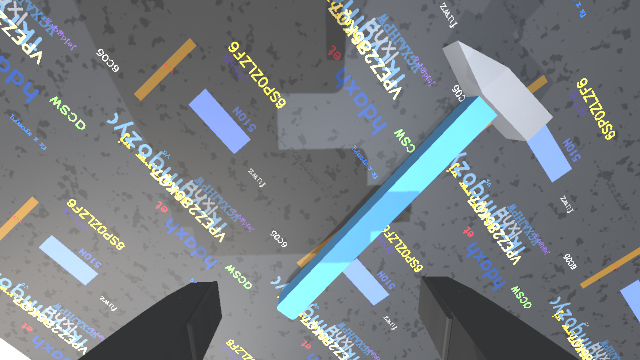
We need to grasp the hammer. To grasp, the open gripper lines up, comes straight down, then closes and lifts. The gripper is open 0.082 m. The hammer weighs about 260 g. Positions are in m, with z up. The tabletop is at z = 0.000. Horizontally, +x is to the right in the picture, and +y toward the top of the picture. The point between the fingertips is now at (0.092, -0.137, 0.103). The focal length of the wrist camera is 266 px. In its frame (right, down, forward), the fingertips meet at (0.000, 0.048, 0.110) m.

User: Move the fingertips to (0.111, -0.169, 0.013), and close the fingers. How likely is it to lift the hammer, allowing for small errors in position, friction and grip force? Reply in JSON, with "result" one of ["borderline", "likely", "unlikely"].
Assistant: {"result": "borderline"}

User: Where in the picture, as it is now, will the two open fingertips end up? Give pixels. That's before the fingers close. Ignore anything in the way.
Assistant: (290, 254) and (396, 252)

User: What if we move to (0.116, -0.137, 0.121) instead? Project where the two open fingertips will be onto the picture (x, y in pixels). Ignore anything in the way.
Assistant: (271, 333) and (506, 327)

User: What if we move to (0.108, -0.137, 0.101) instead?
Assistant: (262, 294) and (455, 289)
